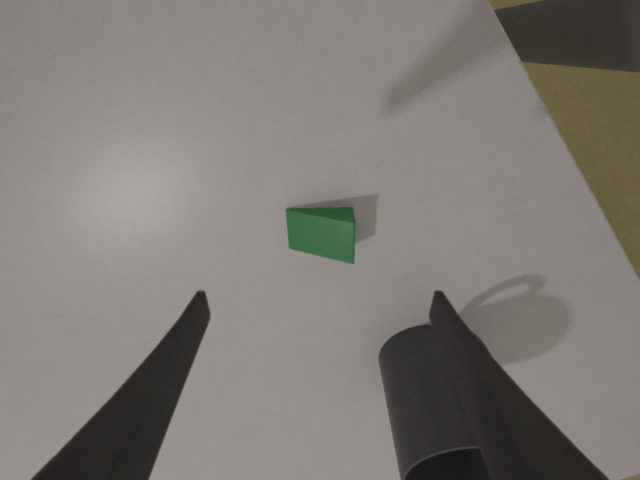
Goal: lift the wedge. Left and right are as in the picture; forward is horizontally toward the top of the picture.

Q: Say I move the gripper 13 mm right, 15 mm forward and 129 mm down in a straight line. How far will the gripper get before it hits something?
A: About 124 mm
